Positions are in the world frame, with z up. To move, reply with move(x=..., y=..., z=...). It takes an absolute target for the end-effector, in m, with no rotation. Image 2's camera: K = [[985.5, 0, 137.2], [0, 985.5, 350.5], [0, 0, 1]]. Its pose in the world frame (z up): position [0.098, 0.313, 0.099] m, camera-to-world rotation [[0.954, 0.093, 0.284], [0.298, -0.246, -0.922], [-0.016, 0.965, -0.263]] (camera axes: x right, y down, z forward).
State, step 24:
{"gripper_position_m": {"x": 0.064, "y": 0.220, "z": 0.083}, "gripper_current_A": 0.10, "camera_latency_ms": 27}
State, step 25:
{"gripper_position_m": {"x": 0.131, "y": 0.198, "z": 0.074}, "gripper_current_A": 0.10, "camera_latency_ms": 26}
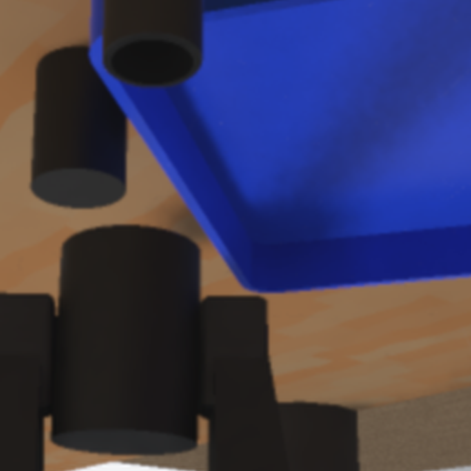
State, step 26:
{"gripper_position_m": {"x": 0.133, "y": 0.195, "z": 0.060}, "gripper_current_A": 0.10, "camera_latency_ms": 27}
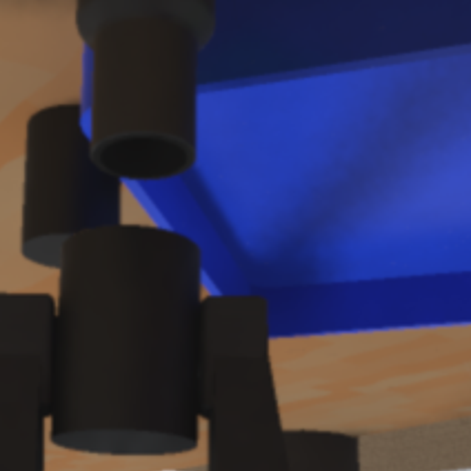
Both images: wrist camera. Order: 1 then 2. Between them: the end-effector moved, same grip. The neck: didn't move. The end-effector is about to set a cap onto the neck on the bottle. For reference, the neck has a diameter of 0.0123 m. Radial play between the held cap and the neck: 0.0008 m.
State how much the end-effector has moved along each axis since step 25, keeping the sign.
{"x": 0.002, "y": -0.003, "z": -0.014}
